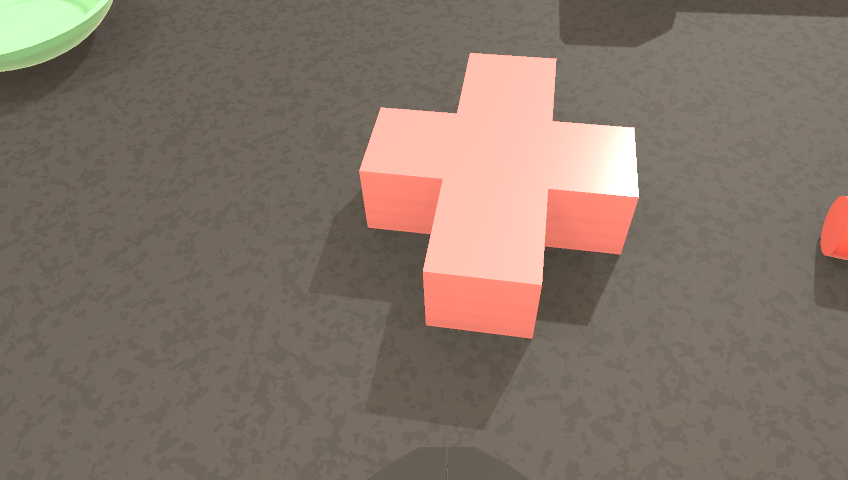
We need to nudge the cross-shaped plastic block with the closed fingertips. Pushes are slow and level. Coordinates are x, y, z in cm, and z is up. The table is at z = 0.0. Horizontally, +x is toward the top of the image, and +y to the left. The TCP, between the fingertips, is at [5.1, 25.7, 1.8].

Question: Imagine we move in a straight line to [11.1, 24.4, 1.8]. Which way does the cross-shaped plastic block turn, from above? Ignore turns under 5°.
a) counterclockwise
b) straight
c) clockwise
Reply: b

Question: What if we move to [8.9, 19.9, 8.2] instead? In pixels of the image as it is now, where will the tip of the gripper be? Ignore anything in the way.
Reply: [818, 36]
